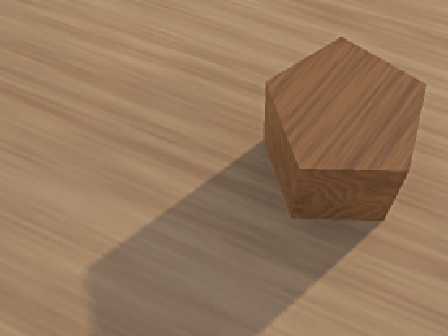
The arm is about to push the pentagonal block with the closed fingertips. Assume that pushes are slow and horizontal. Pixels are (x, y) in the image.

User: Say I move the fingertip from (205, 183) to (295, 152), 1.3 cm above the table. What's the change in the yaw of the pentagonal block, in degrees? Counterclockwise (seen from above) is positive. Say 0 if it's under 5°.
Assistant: 0

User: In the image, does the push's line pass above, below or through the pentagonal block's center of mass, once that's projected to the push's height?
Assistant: Through it

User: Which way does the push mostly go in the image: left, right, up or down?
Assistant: right
